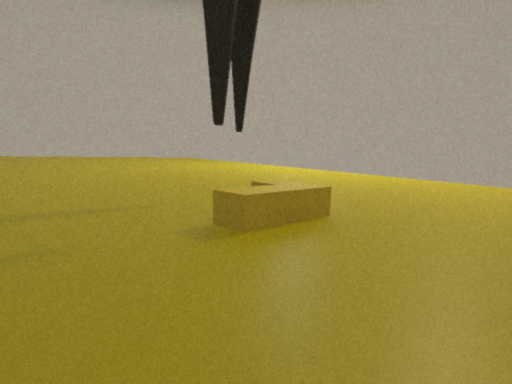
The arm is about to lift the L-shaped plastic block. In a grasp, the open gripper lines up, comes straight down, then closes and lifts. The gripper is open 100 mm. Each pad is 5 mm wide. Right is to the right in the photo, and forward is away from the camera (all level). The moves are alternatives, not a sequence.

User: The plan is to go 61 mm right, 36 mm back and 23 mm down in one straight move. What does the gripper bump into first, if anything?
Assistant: Nothing

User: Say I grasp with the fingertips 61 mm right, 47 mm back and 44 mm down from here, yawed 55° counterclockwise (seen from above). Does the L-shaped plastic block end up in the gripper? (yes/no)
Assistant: yes

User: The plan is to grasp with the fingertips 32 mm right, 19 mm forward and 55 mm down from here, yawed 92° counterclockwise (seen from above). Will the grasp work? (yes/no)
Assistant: no
